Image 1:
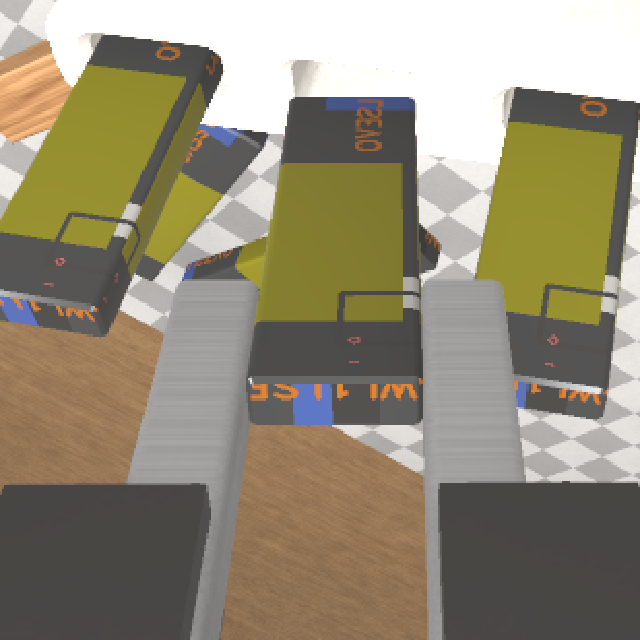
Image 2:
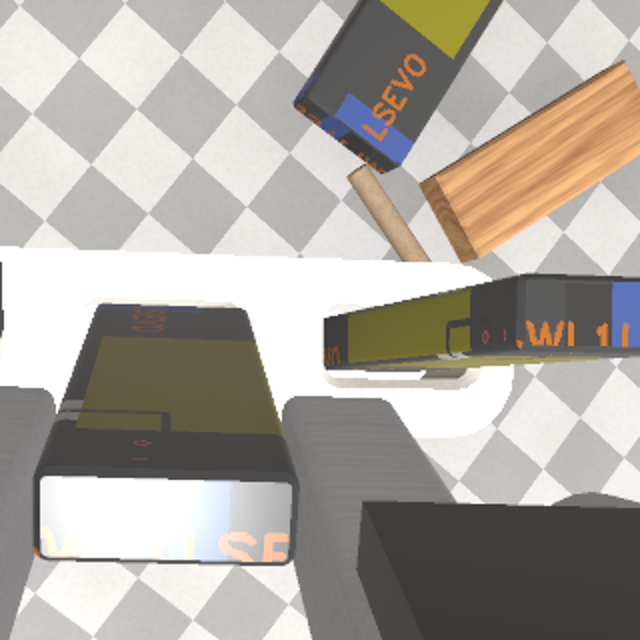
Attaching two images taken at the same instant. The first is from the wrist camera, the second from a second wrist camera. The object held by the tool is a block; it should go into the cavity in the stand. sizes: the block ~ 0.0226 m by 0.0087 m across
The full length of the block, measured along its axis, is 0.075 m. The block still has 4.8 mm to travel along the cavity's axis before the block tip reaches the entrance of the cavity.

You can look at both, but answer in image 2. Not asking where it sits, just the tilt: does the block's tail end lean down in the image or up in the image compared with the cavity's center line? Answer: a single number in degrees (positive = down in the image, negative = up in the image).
16
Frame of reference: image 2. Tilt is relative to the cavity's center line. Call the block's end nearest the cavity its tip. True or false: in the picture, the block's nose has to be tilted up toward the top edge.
False
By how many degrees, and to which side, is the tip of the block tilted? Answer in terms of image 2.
12° to the right
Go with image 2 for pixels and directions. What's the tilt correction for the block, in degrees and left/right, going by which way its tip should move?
12° left
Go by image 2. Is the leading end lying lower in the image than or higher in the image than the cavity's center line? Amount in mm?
0 mm
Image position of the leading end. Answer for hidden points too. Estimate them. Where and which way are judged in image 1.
(352, 116)
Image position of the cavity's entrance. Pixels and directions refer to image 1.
(358, 97)
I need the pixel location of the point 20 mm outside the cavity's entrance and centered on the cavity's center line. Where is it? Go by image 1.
(332, 177)
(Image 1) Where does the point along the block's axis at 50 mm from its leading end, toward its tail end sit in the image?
(342, 286)
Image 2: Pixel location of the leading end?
(171, 333)
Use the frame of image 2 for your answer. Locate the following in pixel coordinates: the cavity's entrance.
(164, 337)
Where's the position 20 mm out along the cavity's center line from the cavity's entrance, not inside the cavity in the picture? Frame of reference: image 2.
(195, 328)
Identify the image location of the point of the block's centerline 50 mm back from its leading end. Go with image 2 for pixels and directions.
(168, 433)
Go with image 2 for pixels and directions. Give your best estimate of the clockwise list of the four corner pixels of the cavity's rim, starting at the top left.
(80, 296), (246, 300), (245, 377), (80, 375)
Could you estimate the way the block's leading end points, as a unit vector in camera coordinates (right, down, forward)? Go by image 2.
[-0.04, -0.30, 0.95]
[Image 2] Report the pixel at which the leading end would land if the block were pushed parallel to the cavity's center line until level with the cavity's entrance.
(164, 335)
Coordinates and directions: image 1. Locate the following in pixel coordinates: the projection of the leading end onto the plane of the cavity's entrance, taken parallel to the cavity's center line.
(358, 98)
